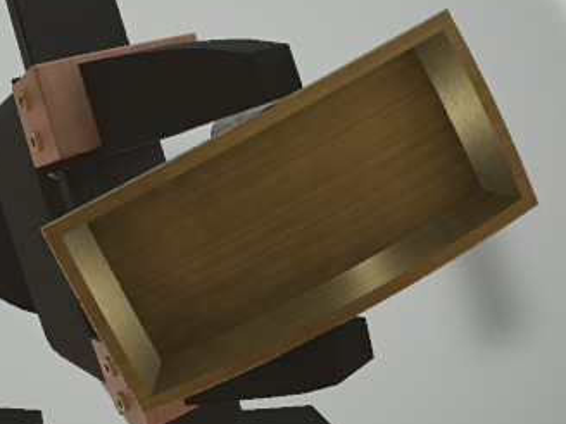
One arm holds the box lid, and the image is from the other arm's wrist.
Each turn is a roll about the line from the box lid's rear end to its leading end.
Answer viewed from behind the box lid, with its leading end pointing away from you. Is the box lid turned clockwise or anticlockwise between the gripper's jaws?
clockwise
